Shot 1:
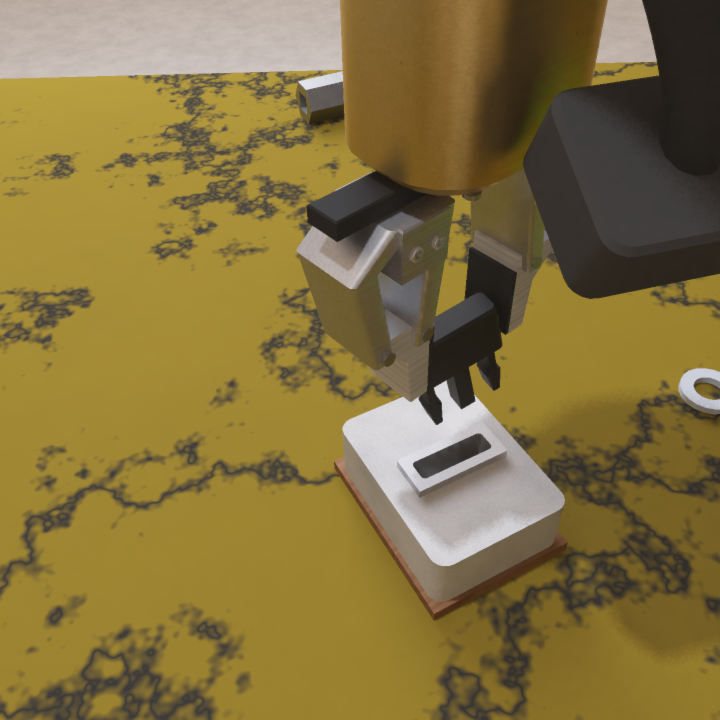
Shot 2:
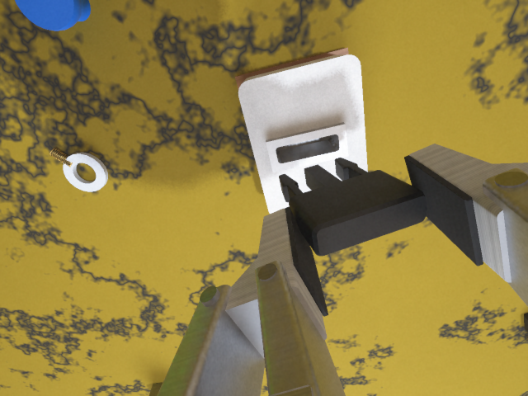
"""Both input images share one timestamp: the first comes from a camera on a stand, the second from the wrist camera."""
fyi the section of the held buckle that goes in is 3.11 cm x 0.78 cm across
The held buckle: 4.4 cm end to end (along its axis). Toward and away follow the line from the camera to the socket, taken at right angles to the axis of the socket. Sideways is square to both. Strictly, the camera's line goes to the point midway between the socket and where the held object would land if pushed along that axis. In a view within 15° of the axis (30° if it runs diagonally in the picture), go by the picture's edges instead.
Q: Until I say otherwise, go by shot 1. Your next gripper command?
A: Tilt the held buckle's rear end 11° to the right and 9° away from the viewer, pivoting on its leading end. Shift the held buckle 1.8 mm to the left and 2.5 mm toward the viewer. Then guide it straight in.
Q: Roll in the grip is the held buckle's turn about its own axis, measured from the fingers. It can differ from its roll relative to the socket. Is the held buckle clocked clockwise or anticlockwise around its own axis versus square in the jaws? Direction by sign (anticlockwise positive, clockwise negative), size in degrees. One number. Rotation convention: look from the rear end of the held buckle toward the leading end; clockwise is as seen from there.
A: -15
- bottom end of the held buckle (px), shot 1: (462, 399)
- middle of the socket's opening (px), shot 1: (452, 455)
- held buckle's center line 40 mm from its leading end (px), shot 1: (447, 330)
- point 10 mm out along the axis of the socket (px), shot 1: (454, 439)
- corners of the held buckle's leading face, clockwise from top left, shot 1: (425, 411), (488, 373), (500, 387), (436, 425)
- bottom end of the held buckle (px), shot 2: (311, 174)
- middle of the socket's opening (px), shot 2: (307, 149)
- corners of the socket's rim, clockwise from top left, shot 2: (275, 148), (338, 133), (340, 150), (278, 164)
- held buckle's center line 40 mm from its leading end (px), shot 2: (366, 219)
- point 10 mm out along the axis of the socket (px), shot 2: (310, 155)
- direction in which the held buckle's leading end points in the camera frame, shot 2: [-0.23, -0.39, 0.89]
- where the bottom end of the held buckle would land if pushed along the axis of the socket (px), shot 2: (302, 152)
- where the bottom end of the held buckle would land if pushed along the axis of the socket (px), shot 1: (457, 450)
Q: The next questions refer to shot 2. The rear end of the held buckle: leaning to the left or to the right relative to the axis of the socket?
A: right
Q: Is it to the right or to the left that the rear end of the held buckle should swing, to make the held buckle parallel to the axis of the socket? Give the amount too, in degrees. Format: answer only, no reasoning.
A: left, 13°
